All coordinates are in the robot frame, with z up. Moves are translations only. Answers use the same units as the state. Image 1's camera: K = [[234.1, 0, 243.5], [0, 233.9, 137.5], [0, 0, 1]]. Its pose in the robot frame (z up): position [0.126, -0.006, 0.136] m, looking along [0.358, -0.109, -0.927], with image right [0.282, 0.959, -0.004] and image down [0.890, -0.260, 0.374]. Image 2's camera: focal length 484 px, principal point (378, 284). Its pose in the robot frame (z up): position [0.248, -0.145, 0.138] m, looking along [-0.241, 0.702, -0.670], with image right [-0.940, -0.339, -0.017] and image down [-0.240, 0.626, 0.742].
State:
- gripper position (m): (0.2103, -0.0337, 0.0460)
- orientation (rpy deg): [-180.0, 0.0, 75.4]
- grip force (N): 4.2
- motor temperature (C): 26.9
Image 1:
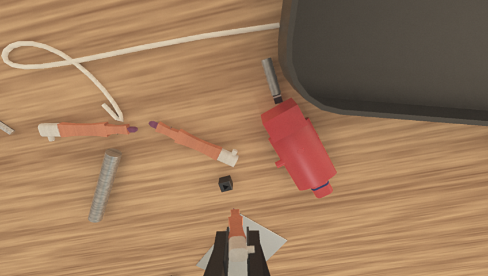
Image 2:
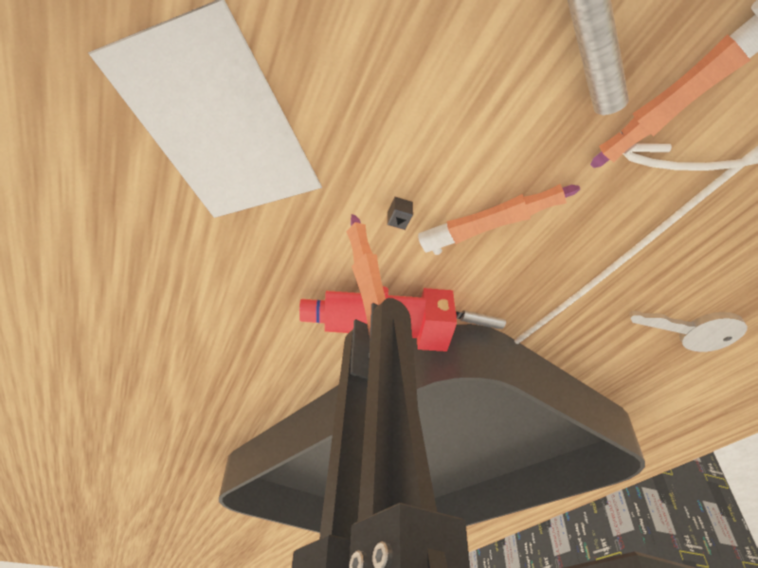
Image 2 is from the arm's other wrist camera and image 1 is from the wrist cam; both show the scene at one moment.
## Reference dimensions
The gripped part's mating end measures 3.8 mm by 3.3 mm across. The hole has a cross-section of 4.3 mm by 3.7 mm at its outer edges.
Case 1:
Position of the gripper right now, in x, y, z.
(0.2103, -0.0337, 0.0460)

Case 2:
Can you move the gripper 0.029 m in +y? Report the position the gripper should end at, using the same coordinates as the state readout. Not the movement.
(0.2103, -0.0047, 0.0460)
